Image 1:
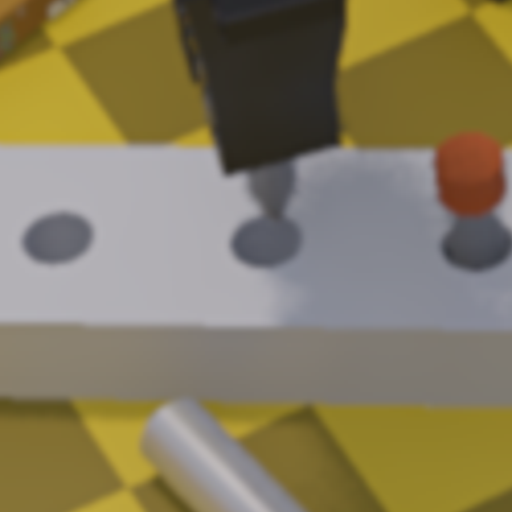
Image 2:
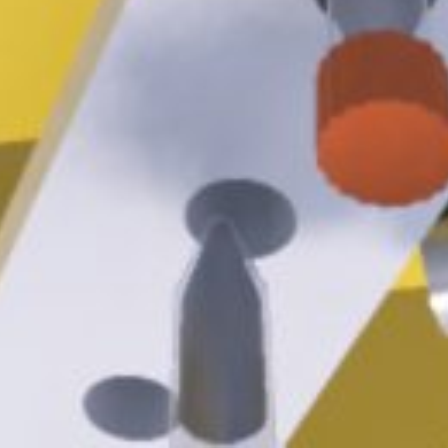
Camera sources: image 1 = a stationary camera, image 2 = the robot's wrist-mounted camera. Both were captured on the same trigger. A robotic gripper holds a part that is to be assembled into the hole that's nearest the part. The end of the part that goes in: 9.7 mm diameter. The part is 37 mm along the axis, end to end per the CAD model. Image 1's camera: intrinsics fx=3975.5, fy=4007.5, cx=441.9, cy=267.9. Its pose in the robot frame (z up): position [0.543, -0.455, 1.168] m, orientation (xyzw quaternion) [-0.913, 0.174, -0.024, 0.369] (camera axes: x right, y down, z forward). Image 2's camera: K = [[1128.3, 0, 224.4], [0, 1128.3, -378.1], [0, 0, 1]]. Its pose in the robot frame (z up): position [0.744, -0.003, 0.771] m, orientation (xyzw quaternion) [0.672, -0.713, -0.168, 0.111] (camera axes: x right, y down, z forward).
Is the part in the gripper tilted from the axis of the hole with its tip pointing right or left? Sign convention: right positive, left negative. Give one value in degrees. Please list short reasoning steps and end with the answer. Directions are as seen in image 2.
Tip at (220, 222)
20 mm back along its center line: (222, 410)
If it were straight, that would be at (204, 411)
The difference has a component of 17.9 px right
At about 10.83 px/mm, that's 17.9 / 10.83 = 1.7 mm
Its tail end leans asin(1.7 / 20) = 5° that way, so its tip points left
Answer: -5
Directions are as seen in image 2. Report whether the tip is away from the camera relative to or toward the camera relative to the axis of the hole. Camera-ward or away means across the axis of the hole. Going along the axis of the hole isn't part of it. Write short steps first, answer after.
Image 2: tip at (220, 222), hole at (240, 220)
Image 1: tip at (276, 218), hole at (266, 241)
Let g be the gap along the axis, d the offset away from image 2's camera, and s the offset to the right in image 2
s ≈ -2.2 mm
In image 2 it looks 0.4 mm out along the axis: 0.78 g + 0.63 d + 0.01 s = 0.4
In image 1 it looks 2.4 mm across the axis (right is positive): -1.0 d + 0.07 s = 2.4
Solving: g = 2.6 mm, d = -2.6 mm
Answer: Toward
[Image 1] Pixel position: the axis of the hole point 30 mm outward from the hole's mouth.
(245, 115)
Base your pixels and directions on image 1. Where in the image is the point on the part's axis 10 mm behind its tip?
(271, 180)
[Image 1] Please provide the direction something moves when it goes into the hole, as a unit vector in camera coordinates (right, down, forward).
[0.08, 0.68, 0.73]
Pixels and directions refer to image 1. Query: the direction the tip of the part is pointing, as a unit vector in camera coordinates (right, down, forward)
[0.05, 0.62, 0.78]
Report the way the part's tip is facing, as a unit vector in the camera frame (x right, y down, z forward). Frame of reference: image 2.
[-0.02, -0.38, 0.92]
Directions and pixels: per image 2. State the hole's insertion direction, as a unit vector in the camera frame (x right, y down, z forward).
[0.07, -0.39, 0.92]
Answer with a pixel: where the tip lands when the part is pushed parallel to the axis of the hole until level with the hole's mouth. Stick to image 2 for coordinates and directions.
(221, 201)
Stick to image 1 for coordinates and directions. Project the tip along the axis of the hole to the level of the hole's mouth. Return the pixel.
(278, 228)
